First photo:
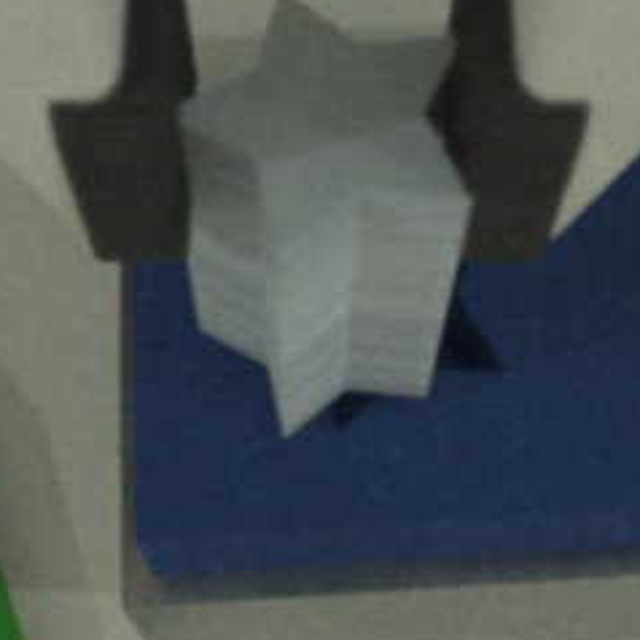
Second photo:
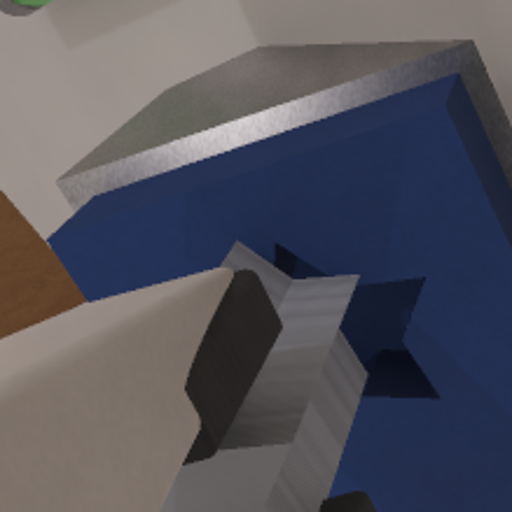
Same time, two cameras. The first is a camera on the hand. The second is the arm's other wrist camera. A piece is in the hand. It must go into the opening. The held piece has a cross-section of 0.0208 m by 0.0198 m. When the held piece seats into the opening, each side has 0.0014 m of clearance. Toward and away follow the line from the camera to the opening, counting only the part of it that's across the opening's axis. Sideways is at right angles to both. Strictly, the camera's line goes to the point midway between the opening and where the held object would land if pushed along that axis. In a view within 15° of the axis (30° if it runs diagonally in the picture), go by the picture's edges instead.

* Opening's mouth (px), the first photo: (374,298)
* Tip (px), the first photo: (323,329)
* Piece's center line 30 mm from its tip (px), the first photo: (330,128)
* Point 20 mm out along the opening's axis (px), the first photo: (385,179)
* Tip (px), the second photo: (280,325)
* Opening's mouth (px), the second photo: (333,344)
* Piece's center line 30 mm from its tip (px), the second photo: (195,495)
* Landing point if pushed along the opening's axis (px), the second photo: (283,319)
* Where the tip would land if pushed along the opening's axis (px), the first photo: (323,336)
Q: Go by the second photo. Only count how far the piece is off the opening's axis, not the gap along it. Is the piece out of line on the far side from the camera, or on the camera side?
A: On the camera side, 1 mm.
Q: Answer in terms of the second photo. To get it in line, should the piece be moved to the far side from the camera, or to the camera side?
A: To the far side from the camera, 1 mm.
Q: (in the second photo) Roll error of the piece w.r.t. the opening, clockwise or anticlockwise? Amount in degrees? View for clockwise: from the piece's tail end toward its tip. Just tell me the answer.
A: Clockwise, 4 degrees
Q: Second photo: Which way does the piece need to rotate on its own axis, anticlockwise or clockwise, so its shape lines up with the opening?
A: Anticlockwise
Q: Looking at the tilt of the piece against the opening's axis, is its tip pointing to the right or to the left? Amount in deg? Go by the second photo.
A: Left, 1 degree
